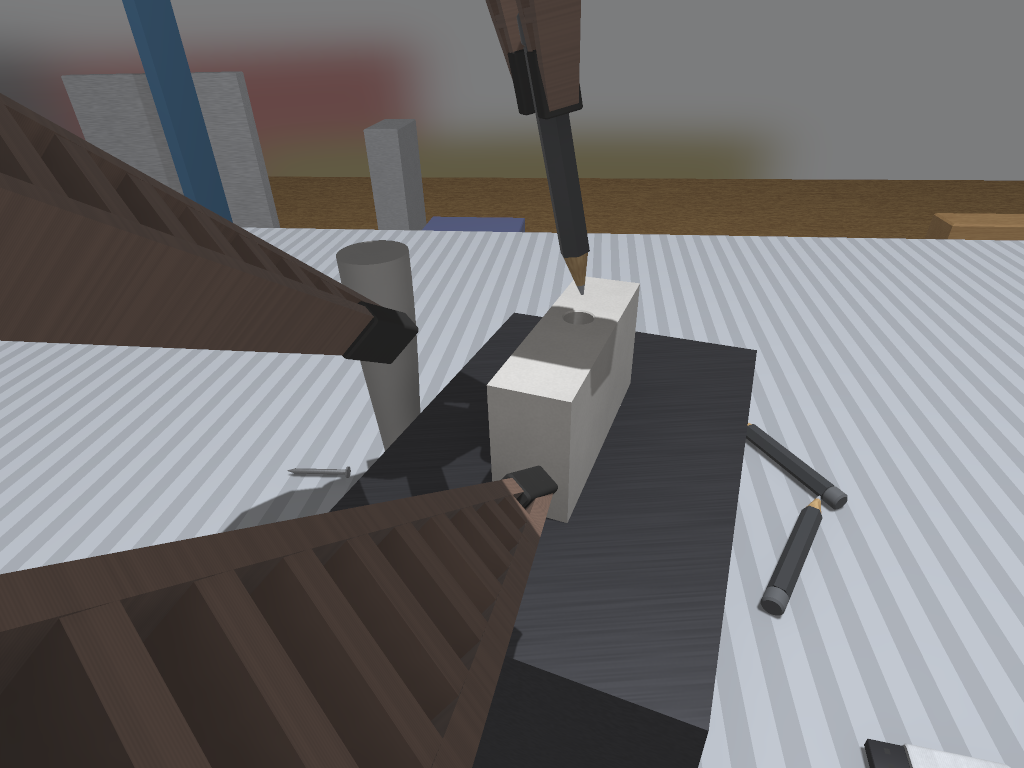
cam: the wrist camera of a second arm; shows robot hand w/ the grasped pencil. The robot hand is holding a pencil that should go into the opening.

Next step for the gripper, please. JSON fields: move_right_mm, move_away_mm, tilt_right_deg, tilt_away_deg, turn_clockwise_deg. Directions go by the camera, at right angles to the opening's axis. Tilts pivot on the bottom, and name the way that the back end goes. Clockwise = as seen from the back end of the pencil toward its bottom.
{"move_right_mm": -1.0, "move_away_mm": -2.8, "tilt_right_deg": 11, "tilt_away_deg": 2, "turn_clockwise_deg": 0}
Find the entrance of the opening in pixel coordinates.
x=578, y=317
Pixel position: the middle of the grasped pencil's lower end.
x=582, y=294
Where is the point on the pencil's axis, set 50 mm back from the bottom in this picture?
x=557, y=147
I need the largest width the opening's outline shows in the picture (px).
31 px
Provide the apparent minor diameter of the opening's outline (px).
13 px
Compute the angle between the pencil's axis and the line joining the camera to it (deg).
65°
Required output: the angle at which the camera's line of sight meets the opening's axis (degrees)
64°
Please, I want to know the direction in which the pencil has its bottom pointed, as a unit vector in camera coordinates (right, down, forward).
[0.21, 0.82, 0.53]
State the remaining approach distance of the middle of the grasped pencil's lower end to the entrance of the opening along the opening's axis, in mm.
7.4 mm
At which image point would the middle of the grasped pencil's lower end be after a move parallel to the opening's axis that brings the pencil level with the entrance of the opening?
x=581, y=313
